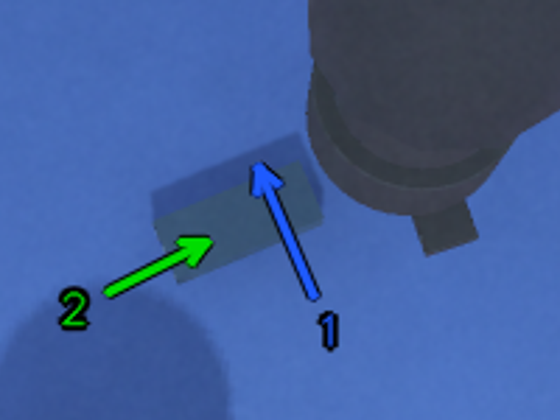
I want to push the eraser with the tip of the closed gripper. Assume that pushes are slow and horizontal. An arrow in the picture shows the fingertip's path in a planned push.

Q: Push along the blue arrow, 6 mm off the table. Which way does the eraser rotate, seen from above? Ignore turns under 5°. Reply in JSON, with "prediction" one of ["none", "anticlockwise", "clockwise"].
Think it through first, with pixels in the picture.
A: The push goes from [313, 296] to [258, 168].
In the picture, it goes mostly up.
The center of mass is at [238, 223].
The push's line passes right of the center of mass.
Pushing up, right of the center of mass, turns it counterclockwise.
Answer: {"prediction": "anticlockwise"}
